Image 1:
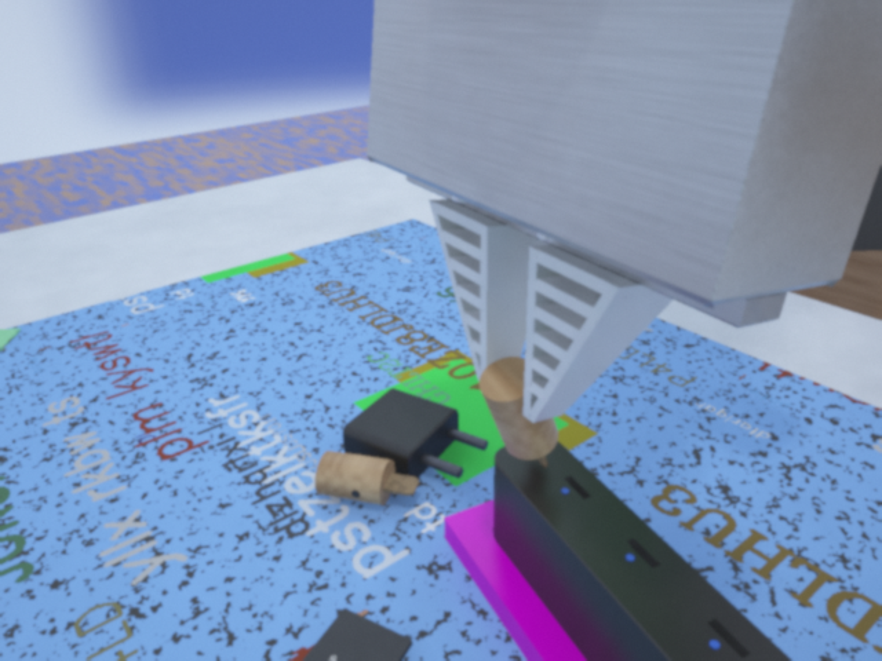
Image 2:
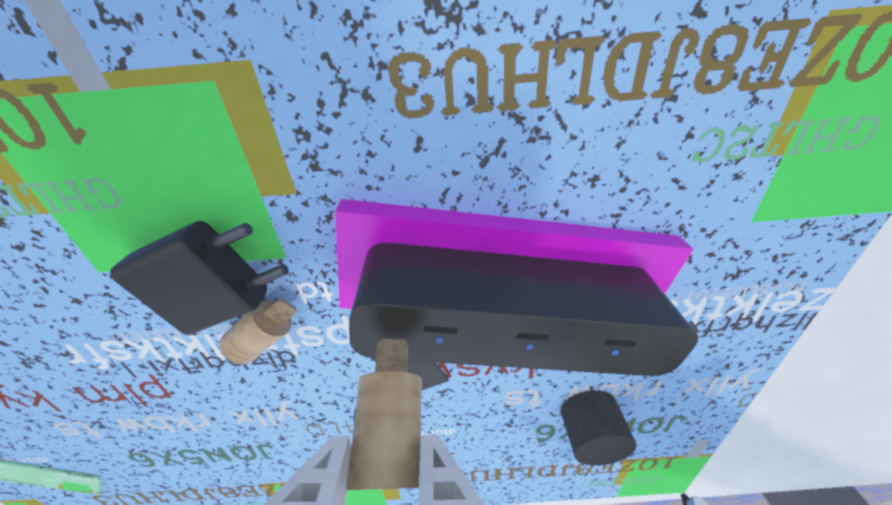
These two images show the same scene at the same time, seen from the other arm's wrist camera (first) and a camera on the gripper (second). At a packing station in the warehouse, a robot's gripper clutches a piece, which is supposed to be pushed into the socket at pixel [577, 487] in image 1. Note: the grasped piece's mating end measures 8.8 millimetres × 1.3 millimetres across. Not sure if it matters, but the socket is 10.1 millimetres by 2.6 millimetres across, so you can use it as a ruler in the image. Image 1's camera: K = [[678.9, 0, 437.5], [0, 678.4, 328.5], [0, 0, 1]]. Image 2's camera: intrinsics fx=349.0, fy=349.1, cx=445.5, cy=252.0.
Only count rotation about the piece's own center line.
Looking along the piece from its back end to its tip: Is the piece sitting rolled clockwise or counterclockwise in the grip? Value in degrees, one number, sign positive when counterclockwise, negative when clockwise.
-8
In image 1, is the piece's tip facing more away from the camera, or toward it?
away
